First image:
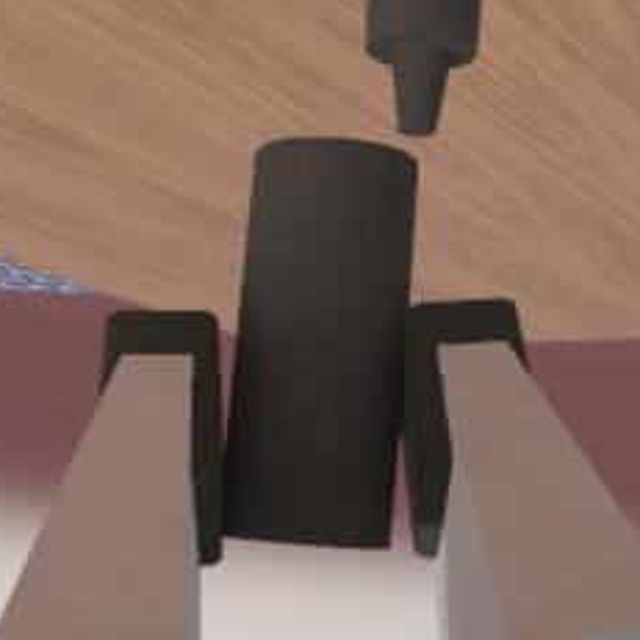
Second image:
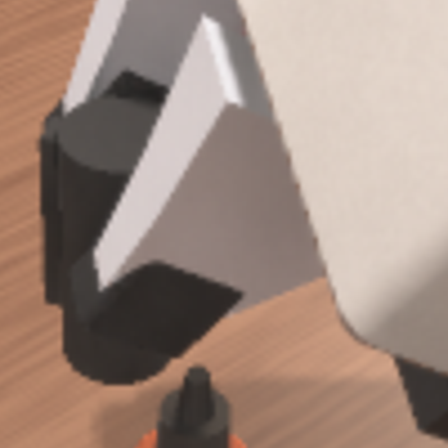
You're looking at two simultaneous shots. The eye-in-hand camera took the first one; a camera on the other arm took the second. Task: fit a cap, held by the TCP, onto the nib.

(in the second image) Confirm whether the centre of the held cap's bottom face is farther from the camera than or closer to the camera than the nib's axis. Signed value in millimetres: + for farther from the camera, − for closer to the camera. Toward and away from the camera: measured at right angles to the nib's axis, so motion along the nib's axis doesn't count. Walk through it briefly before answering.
The second image: leading end at (118, 346), nib at (198, 374)
The first image: leading end at (336, 158), nib at (417, 131)
Let g be the gap along the axis, d the offset away from the second image's camera, and s the offset to the right in the second image
s ≈ -12.3 mm
In the second image it looks 3.4 mm out along the axis: 0.7 g + 0.72 d + 0.03 s = 3.4
In the first image it looks 3.3 mm out along the axis: 0.96 g - 0.08 d - 0.26 s = 3.3
Solving: g = 0.5 mm, d = 4.7 mm
Answer: 4.7
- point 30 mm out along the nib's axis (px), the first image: (395, 437)
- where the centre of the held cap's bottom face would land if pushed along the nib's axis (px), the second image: (118, 348)
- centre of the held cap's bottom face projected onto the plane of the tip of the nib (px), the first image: (337, 154)
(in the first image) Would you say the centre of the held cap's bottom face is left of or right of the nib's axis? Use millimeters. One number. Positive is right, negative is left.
-7.9
